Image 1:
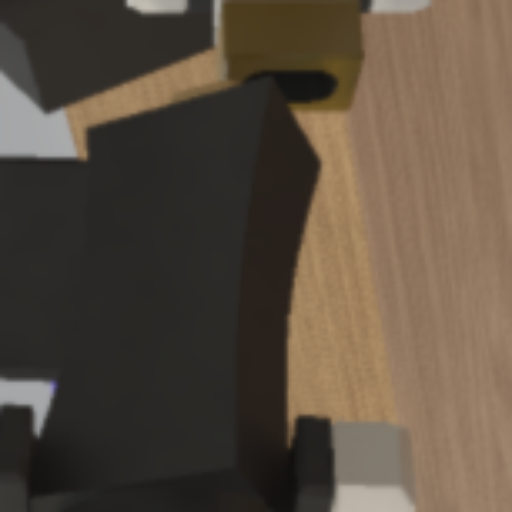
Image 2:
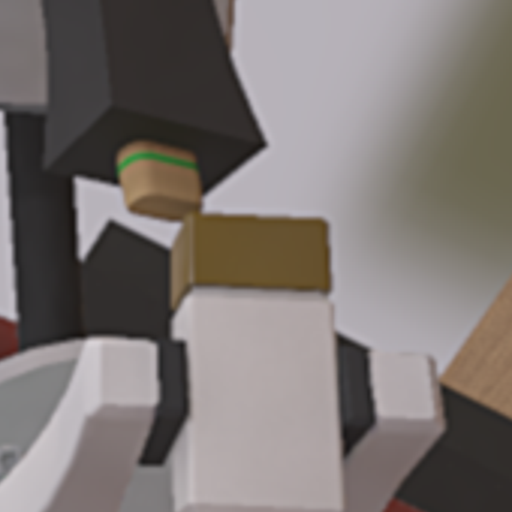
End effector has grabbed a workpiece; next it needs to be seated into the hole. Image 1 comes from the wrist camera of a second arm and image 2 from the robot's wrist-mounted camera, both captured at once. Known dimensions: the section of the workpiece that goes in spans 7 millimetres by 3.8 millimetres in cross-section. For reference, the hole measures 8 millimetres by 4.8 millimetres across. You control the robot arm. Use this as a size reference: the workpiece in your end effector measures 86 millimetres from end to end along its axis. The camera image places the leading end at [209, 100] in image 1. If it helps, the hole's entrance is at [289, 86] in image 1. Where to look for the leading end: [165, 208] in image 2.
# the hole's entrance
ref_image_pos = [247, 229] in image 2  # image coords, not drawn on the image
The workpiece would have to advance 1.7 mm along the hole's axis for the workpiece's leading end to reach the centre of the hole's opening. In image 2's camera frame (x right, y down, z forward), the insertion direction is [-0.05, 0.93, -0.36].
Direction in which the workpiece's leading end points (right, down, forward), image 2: [0.08, 0.85, -0.52]
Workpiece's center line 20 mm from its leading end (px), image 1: [185, 292]
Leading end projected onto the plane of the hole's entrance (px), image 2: [165, 227]
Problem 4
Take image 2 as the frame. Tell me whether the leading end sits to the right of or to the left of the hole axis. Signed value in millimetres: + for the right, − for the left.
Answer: -6.7
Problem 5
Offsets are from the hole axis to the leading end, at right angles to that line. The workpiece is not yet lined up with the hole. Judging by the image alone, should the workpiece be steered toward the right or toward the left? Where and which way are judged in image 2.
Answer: Toward the right
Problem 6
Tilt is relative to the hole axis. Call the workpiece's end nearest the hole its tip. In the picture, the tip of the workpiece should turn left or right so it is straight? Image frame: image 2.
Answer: left
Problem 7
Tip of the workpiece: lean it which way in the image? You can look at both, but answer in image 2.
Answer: Left
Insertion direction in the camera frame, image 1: [0.00, -0.90, 0.44]
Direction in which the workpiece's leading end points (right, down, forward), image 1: [0.13, -0.80, 0.59]
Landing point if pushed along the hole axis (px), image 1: [209, 83]
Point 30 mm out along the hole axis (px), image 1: [309, 423]
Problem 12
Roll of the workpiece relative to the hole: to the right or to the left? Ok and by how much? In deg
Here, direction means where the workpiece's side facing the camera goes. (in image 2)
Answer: 29 degrees right
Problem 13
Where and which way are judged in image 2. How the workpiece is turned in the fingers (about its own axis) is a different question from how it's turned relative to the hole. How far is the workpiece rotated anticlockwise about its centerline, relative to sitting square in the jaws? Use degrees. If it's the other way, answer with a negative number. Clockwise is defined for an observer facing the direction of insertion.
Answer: +28
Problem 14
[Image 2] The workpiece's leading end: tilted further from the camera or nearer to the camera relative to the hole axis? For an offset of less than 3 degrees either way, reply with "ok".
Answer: Nearer
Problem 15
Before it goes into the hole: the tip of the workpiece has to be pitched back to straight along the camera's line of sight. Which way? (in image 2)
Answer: Away from the lens
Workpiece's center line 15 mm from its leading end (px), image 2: [138, 64]
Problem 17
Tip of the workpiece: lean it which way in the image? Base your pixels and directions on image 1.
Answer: Left
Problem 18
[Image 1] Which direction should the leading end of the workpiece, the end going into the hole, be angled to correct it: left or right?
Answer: left
